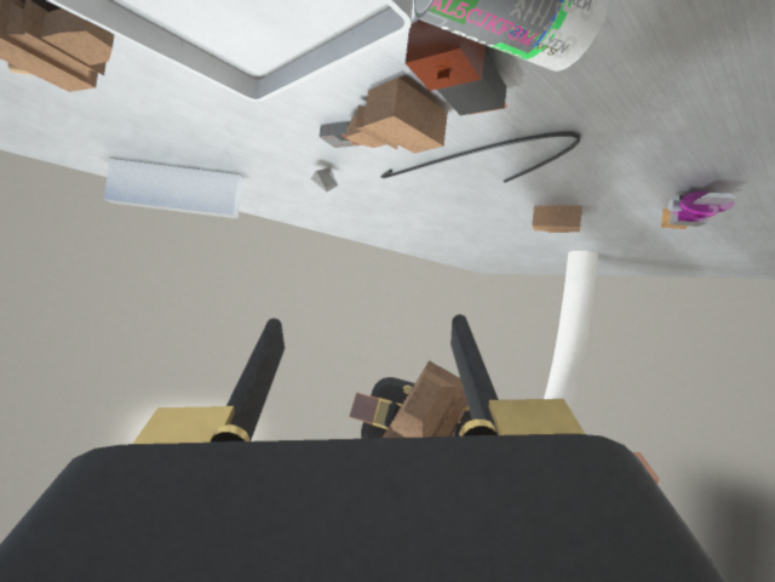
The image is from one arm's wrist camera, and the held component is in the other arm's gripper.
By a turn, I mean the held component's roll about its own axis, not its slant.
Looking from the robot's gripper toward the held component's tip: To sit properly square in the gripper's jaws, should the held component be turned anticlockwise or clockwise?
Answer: clockwise
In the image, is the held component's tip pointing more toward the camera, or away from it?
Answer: toward
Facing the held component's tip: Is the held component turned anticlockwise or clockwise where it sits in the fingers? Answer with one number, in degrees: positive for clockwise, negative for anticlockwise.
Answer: 15
